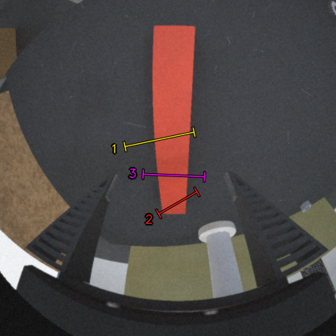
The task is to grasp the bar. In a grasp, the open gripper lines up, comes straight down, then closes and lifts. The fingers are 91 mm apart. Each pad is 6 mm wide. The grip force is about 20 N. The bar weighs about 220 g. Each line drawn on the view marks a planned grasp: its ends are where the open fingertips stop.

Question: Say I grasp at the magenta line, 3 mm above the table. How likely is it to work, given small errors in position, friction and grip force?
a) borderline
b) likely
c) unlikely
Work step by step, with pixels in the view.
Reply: Open fingertips: [143, 174] and [204, 176]
Way in: clear.
The fingers overlap it by 23 mm from their tips.
Width at the pads: 36 mm
Once gripped, the pads press on it head-on.
Weight: about 220 g
Center of mass: [172, 143], 60 mm horizontally from the middle of where it's gripped
The pads can hold that.
Answer: b
